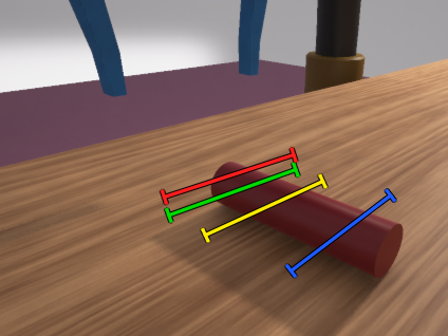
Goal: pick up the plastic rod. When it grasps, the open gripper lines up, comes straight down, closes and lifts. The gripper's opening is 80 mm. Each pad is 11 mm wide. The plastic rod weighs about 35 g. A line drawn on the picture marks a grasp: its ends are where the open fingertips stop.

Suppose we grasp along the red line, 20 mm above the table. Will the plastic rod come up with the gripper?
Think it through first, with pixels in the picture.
Open fingertips: (164, 197) and (293, 154)
Way in: clear.
The fingers overlap it by 3 mm from their tips.
They meet a corner or a slope.
That's too steep for friction to hold.
Answer: No.
